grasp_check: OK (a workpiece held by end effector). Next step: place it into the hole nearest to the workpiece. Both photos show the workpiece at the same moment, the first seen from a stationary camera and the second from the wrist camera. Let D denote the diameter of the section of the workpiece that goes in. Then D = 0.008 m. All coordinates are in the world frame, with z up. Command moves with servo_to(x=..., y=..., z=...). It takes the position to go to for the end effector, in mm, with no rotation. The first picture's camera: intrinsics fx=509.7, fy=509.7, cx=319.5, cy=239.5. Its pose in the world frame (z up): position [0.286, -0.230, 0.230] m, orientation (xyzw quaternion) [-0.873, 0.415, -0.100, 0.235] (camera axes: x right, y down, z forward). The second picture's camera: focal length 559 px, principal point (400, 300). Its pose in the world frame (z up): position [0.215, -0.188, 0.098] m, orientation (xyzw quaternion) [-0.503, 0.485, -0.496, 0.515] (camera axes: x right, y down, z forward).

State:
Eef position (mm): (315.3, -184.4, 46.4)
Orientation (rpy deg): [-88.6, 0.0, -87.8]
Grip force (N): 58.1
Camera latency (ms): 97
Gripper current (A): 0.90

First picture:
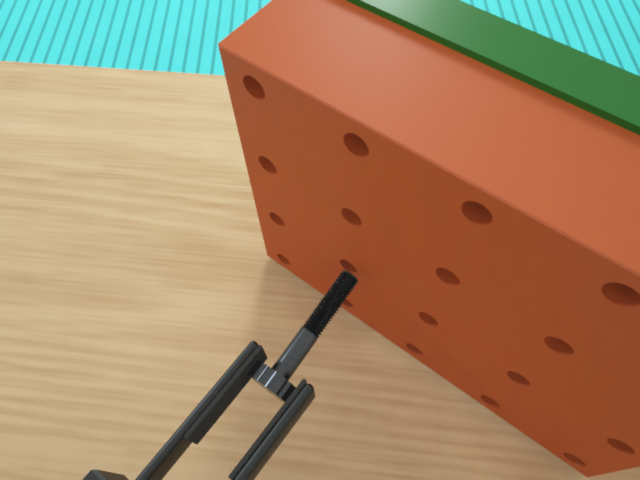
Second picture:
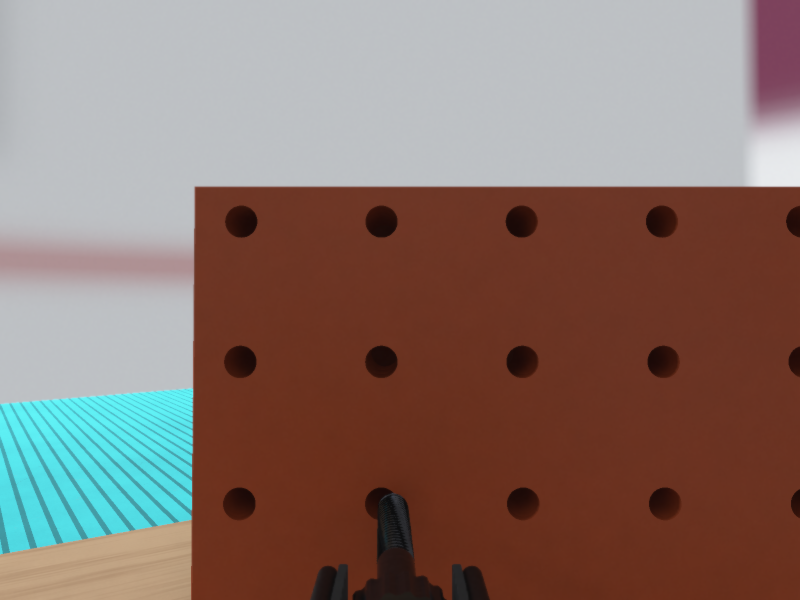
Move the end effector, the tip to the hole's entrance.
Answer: servo_to(x=318.1, y=-181.2, z=46.4)

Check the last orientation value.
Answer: [-88.6, 0.0, -87.8]

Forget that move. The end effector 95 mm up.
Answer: servo_to(x=315.3, y=-184.4, z=141.4)
